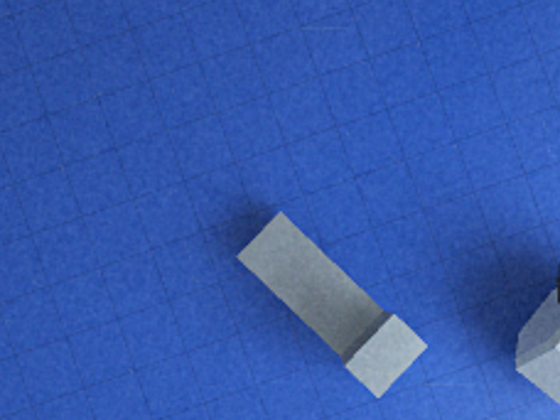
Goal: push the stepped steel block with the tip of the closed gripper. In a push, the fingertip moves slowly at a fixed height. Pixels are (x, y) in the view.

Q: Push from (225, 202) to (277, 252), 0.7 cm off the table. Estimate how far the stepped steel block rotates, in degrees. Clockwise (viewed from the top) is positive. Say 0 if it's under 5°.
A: 0
